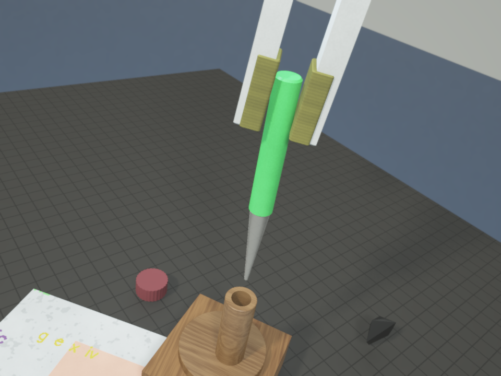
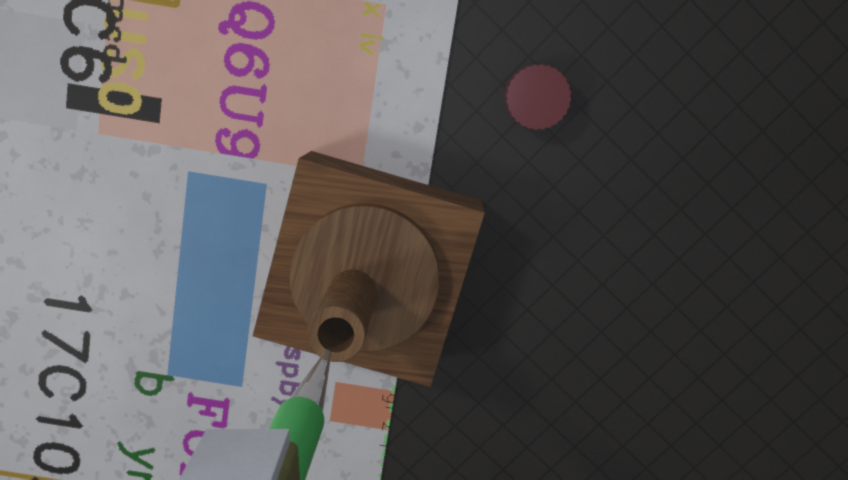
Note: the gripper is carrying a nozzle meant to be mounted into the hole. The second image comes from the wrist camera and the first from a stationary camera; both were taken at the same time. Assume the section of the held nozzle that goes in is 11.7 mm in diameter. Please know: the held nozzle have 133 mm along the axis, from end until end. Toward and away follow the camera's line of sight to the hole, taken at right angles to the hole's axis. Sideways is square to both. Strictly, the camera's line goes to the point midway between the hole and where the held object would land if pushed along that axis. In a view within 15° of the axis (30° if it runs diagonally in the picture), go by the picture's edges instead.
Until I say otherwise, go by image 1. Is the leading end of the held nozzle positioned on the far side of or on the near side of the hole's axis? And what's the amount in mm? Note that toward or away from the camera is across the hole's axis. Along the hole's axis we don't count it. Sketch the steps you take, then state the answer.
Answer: Image 1: tip at (245, 278), hole at (241, 298)
Image 2: tip at (328, 352), hole at (335, 334)
Let g be the gap along the axis, d the offset away from image 1's camera, and s the offset to the right in image 1
s ≈ 0.3 mm
In image 1 it looks 12.3 mm out along the axis: 0.68 g + 0.73 d = 12.3
In image 2 it looks -0.2 mm across the axis (right is positive): 0.93 d + 0.37 s = -0.2
Solving: g = 18.4 mm, d = -0.3 mm
Answer: 0.3 mm to the near side
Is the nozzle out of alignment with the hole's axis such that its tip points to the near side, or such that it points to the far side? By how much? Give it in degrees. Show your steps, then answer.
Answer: Tip at (245, 278)
50 mm back along its center line: (259, 216)
If it were straight, that would be at (259, 215)
The difference has a component of 0.2 px to the near side
At about 1.05 px/mm, that's 0.2 / 1.05 = 0.2 mm
Its rear end leans asin(0.2 / 50) = 0° that way
Answer: 0 degrees
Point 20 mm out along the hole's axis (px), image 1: (246, 276)
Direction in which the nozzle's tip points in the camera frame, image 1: [-0.16, 0.82, 0.55]
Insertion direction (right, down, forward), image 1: [-0.16, 0.82, 0.55]
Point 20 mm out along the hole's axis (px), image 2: (328, 353)
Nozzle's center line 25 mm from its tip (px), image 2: (316, 379)
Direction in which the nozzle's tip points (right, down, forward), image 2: [0.02, -0.20, 0.98]
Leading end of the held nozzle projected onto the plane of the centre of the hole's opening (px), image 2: (335, 335)
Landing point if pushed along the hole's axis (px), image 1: (241, 298)
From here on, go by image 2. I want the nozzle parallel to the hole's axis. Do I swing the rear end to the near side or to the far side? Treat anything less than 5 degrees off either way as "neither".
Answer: neither
